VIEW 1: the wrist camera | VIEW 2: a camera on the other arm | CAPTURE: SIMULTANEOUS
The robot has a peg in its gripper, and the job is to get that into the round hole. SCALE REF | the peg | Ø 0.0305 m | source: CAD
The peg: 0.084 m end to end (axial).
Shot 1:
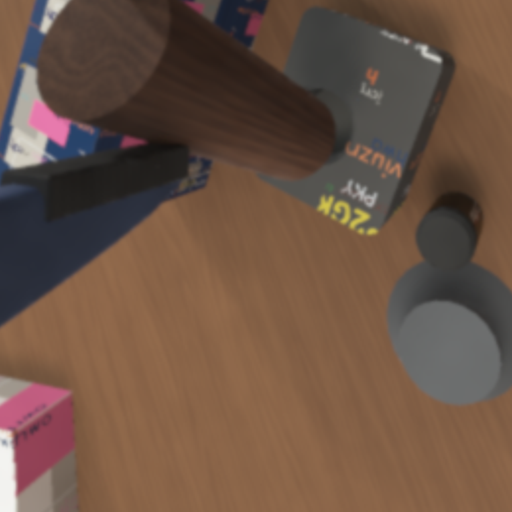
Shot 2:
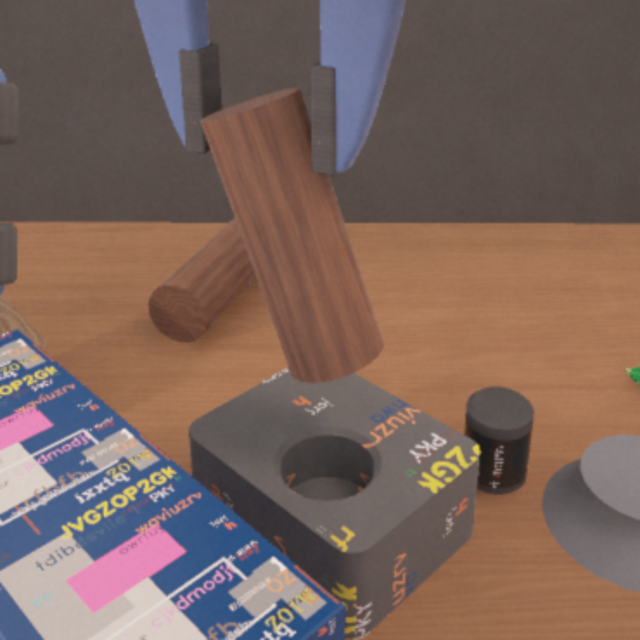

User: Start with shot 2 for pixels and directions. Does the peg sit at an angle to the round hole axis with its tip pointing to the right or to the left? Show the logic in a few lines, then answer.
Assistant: Tip at [337, 357]
50 mm back along its center line: [286, 210]
If it were straight, that would be at [338, 212]
The difference has a component of 51.9 px to the left
At about 3.39 px/mm, that's 51.9 / 3.39 = 15.3 mm
Its rear end leans asin(15.3 / 50) = 18° that way, so its tip points to the right
So: right

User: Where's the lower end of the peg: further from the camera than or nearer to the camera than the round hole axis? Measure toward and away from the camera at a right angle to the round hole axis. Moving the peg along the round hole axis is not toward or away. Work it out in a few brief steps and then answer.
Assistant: Shot 2: tip at [337, 357], round hole at [327, 461]
Shot 1: tip at [295, 136], round hole at [317, 124]
Let g be the gap along the axis, d the offset away from shot 2's camera, and s the offset to the right in shot 2
s ≈ 3.0 mm
In shot 2 it looks 31.1 mm out along the axis: 0.76 g + 0.65 d = 31.1
In shot 1 it looks 8.3 mm out along the axis: 0.45 g - 0.88 d - 0.13 s = 8.3
Solving: g = 34.3 mm, d = 7.7 mm
So: further

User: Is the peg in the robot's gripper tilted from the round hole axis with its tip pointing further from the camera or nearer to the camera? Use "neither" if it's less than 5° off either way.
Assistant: nearer
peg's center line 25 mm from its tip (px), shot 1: [259, 118]
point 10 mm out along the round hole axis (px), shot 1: [306, 127]
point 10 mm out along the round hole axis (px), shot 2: [327, 436]
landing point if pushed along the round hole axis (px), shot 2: [336, 445]
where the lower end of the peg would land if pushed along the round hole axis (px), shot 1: [335, 124]
